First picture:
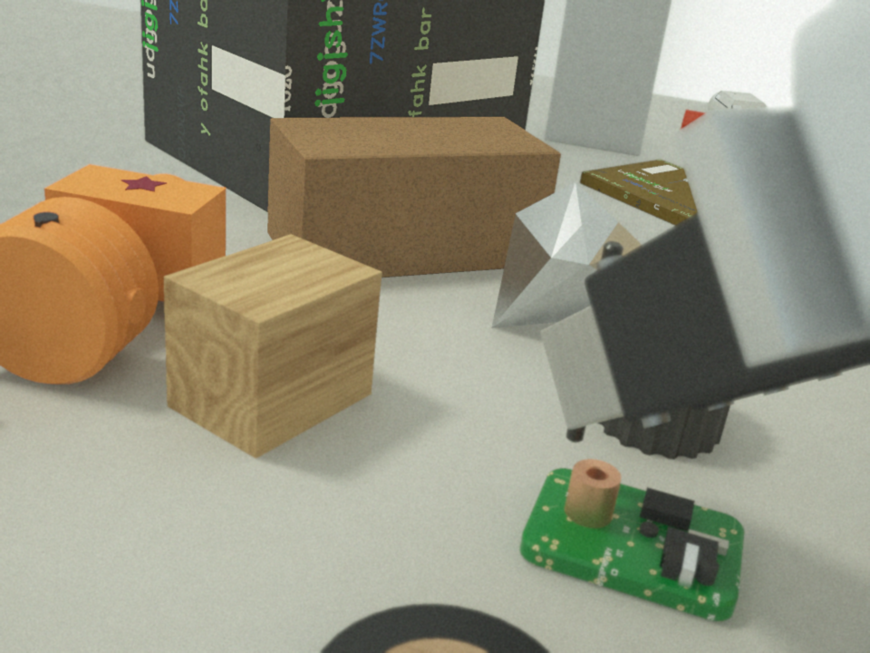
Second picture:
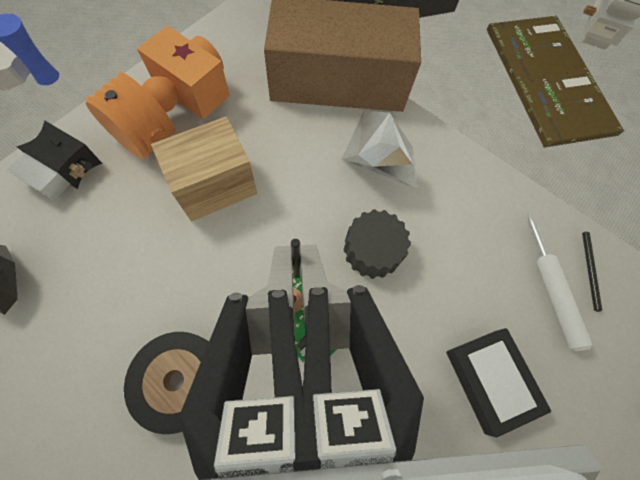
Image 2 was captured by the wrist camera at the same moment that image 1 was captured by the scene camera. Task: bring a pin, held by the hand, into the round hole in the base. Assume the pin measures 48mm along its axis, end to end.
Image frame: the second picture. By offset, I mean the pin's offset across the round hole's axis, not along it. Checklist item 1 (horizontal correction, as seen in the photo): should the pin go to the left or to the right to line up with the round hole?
Left

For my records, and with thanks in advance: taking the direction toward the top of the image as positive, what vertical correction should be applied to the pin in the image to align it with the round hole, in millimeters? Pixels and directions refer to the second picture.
-12.2 mm

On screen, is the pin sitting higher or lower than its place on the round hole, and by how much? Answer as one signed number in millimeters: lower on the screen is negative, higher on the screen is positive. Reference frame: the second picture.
+12.2 mm

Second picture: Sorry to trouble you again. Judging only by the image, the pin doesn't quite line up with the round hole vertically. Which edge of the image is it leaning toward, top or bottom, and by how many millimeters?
Top, 12.2 mm
